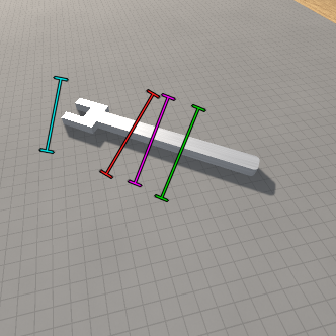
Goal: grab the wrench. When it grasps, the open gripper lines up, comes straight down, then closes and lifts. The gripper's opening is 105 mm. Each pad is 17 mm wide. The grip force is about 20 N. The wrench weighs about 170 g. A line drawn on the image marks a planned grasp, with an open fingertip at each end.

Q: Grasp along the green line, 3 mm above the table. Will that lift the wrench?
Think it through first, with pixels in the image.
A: Open fingertips: (161, 198) and (198, 108)
Way in: clear.
The fingers overlap it by 6 mm from their tips.
Width at the pads: 13 mm
Once gripped, the pads press on it head-on.
Weight: about 170 g
Center of mass: (145, 133), 34 mm horizontally from the middle of where it's gripped
The pads can hold that.
Answer: Yes.
